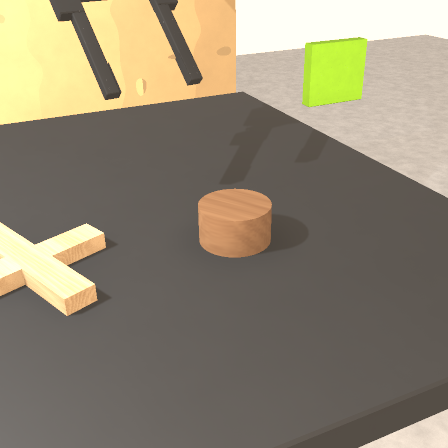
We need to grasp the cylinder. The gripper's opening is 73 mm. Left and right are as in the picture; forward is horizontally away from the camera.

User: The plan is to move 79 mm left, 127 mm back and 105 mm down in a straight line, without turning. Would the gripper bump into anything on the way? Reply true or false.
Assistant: true
